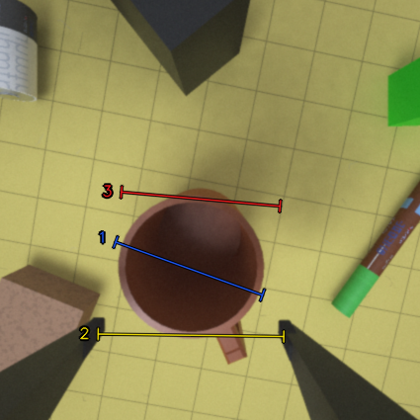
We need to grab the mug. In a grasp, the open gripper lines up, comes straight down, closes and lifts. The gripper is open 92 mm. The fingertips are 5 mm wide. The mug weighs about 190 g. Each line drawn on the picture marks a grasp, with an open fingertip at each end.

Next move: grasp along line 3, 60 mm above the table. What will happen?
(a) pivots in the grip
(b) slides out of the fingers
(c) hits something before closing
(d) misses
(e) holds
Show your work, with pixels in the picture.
Open fingertips: (121, 192) and (280, 206)
Way in: clear.
The fingers overlap it by 22 mm from their tips.
They meet a corner or a slope.
That's too steep for friction to hold.
Answer: b
